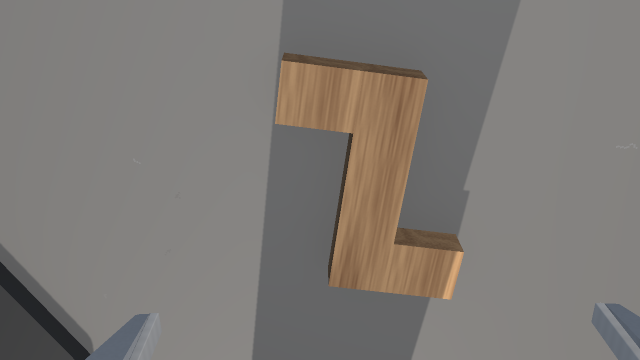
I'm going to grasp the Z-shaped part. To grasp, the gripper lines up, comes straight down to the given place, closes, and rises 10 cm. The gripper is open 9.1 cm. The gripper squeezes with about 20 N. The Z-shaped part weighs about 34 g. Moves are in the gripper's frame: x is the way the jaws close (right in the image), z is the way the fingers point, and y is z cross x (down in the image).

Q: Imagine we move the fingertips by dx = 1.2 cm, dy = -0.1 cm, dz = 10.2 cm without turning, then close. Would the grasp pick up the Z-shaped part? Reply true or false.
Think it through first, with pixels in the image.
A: Open fingertips: (263, 147) and (503, 141)
Their height above the table: 1.8 cm
Way in: clear.
Between the pads: nothing. They close 0.2 cm short of it.
Answer: false

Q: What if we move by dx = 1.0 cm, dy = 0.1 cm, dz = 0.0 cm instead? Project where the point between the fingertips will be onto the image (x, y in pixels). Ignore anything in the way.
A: (423, 319)

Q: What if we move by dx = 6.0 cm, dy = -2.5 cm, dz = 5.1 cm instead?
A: (577, 123)
